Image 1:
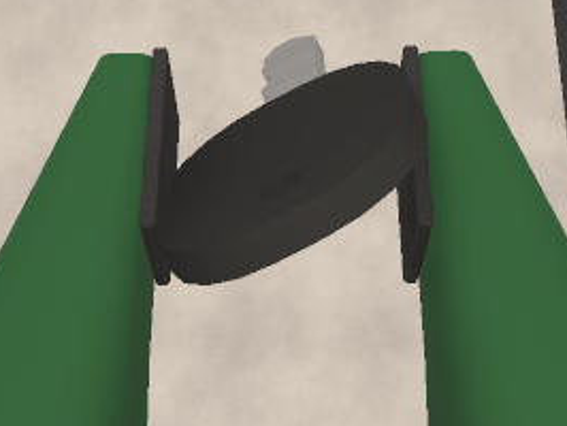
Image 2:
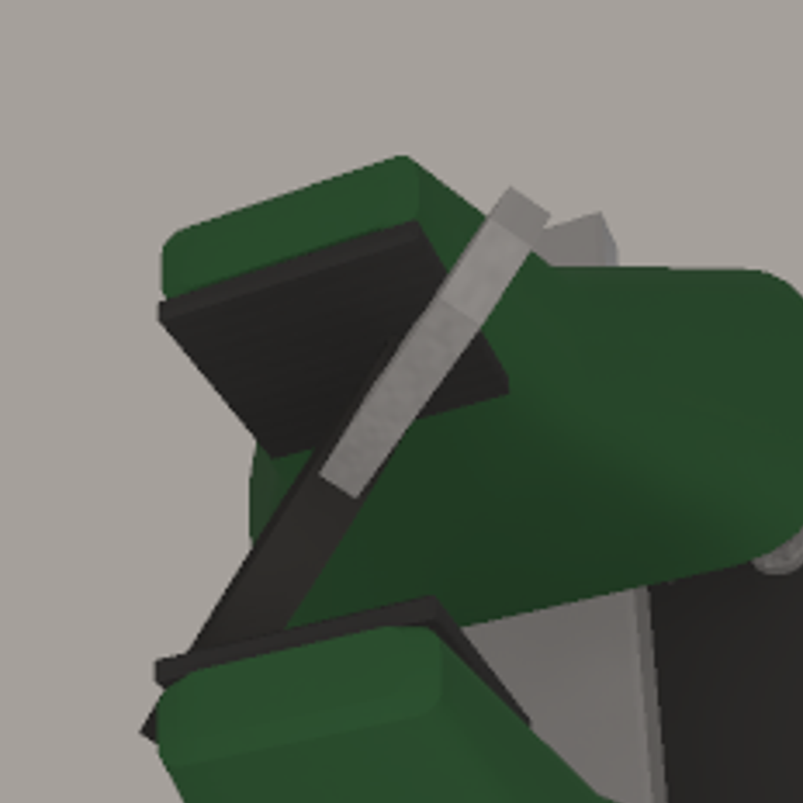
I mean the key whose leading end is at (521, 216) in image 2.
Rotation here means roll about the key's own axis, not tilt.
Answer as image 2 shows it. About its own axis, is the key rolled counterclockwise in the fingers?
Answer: no
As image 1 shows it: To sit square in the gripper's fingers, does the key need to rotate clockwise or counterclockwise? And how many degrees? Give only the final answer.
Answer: 28° clockwise
